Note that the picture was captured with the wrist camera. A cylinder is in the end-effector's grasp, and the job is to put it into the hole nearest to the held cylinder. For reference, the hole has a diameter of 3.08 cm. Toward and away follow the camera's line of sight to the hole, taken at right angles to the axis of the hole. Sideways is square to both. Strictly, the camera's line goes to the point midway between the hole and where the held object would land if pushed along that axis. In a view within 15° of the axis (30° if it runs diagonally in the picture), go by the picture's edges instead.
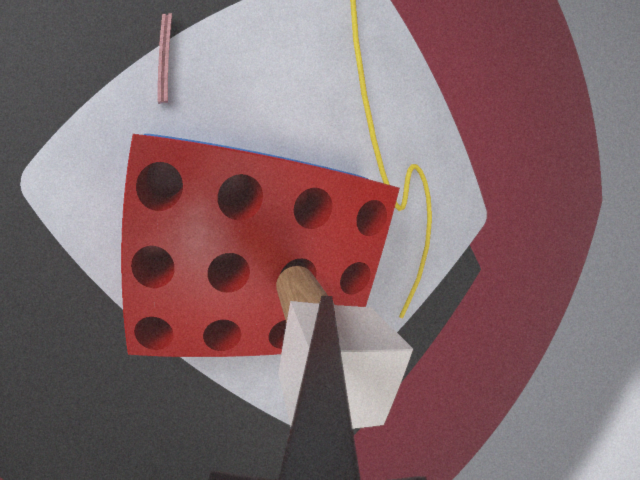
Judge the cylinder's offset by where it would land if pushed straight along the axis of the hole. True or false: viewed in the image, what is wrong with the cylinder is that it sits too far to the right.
False
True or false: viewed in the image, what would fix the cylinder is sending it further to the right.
True
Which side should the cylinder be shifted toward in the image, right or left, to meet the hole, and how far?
Right, 5 mm
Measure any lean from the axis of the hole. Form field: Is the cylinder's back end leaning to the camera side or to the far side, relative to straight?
The back end leans 13° to the camera side.
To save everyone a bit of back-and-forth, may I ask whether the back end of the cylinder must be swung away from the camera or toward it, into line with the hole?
Away
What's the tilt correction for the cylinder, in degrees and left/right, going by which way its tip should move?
5° left
